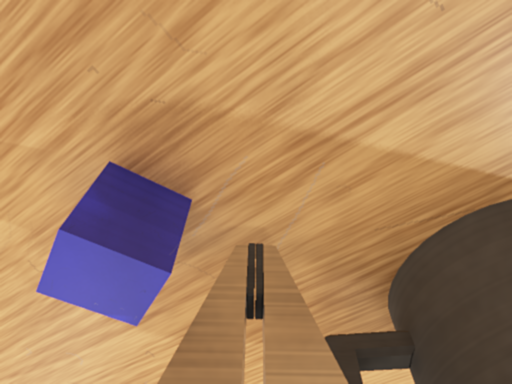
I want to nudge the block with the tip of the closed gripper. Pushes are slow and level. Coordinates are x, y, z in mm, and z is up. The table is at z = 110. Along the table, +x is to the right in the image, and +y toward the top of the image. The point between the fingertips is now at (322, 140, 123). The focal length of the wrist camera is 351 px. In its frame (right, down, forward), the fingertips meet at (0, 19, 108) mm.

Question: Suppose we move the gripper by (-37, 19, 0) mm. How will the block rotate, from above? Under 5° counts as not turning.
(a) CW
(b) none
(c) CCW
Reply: c
